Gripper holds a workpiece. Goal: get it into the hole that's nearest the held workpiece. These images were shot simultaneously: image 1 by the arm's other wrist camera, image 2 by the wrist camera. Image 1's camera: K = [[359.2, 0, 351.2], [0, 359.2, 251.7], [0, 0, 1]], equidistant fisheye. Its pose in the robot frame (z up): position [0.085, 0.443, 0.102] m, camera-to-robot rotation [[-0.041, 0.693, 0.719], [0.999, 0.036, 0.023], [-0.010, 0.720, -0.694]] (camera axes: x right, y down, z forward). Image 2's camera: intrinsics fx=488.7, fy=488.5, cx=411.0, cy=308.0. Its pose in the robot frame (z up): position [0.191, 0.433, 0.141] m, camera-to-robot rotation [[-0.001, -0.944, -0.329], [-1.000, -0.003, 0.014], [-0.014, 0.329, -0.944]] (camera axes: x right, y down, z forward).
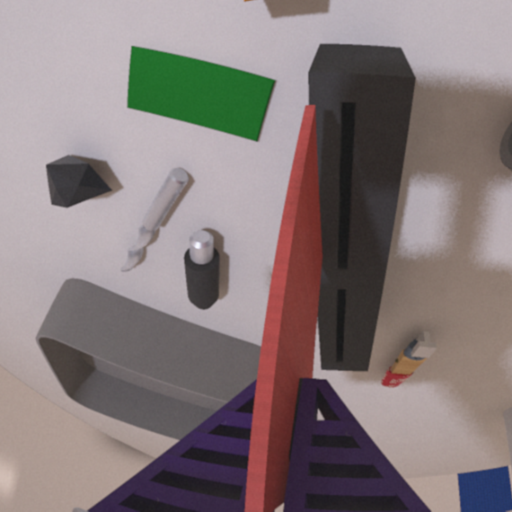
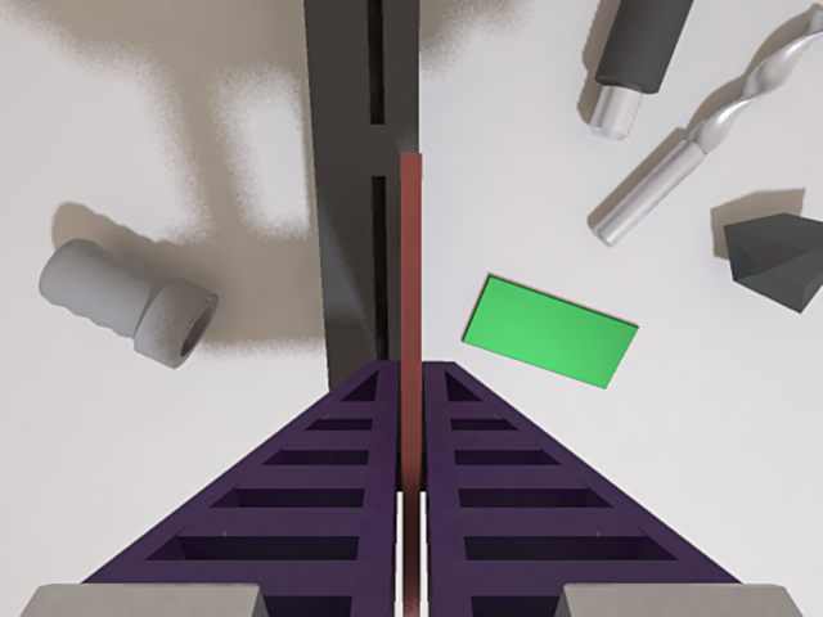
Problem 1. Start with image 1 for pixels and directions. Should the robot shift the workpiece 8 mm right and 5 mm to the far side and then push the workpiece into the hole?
Not yet. Tilt the workpiece's back end 11° to the near side, pivoting on its leading end. Then make that move, and push it straight in.
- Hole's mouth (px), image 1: (344, 200)
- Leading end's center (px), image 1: (315, 197)
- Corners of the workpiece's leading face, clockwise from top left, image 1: (305, 106), (315, 106), (322, 255), (316, 255)
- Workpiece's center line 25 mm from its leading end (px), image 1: (306, 276)
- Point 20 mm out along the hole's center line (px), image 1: (343, 248)
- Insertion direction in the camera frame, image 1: [0.01, -0.72, 0.69]
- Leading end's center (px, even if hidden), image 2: (411, 322)
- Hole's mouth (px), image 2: (381, 295)
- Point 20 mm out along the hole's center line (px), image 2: (374, 322)
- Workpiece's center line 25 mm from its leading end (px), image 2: (411, 343)
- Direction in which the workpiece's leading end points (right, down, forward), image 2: [0.00, -0.14, 0.99]
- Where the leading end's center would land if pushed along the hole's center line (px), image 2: (411, 315)
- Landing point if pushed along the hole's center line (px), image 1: (317, 184)
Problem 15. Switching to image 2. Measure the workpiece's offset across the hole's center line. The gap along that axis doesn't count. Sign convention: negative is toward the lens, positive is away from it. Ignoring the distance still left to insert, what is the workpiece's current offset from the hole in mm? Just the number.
4
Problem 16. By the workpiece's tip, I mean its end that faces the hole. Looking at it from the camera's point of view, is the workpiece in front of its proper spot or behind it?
behind
